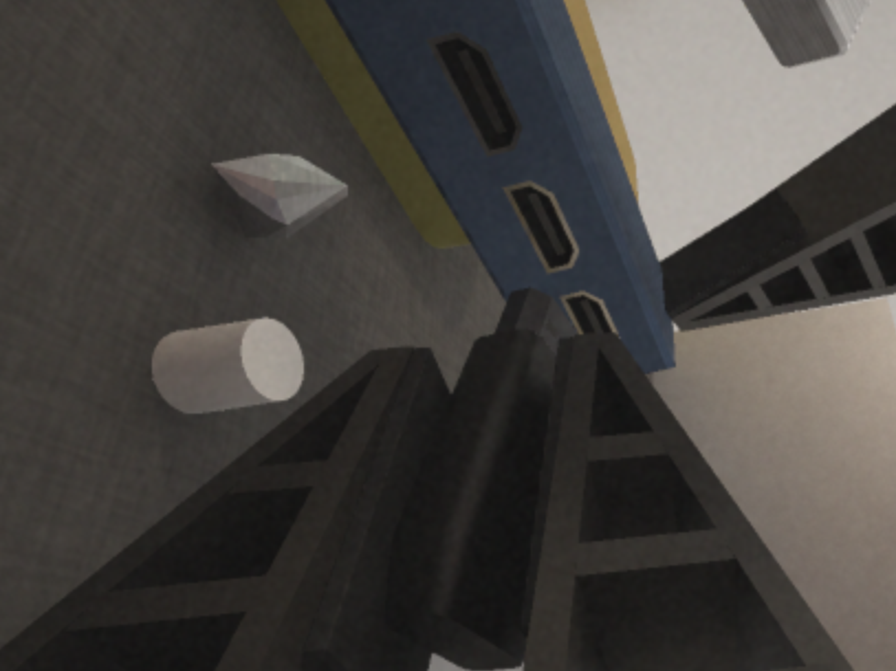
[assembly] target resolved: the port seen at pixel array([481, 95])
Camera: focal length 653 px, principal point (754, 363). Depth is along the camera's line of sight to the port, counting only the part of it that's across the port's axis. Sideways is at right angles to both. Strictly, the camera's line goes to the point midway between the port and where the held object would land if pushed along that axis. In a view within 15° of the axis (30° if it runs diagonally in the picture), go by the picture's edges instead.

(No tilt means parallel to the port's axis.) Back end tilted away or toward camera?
away
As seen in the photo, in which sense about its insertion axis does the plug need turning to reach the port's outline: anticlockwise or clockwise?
clockwise
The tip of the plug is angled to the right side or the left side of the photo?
It is angled to the right side.
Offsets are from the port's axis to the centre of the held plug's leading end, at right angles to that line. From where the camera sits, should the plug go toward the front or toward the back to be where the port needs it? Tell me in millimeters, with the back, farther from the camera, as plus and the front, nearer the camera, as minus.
-15.1 mm
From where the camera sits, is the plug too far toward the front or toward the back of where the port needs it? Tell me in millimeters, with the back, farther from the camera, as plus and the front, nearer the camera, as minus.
+15.1 mm
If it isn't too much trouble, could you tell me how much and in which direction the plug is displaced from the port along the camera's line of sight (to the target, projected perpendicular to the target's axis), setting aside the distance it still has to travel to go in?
15.1 mm away from the camera
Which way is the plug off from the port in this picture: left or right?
right
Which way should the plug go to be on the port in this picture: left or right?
left
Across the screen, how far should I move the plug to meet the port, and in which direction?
15.8 mm to the left
